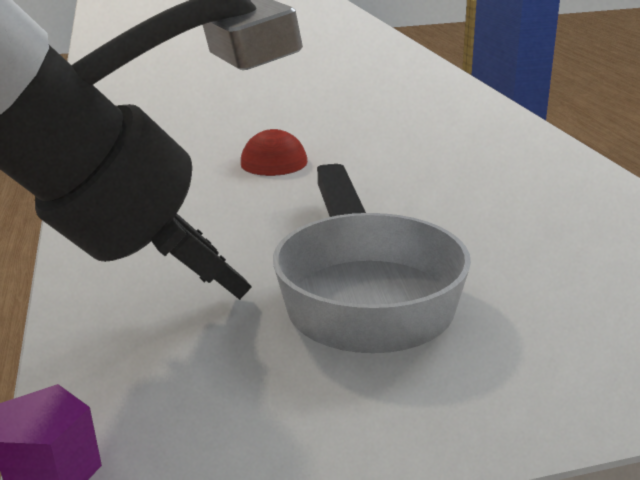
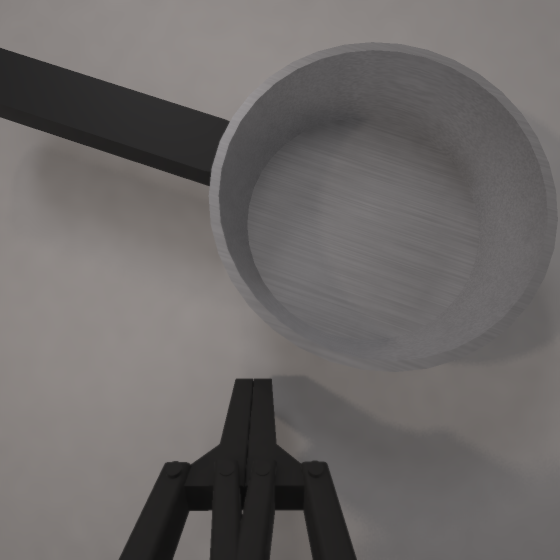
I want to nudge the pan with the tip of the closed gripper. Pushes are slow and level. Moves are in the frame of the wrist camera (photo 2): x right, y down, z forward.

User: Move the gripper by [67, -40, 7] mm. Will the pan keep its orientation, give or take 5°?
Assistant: No
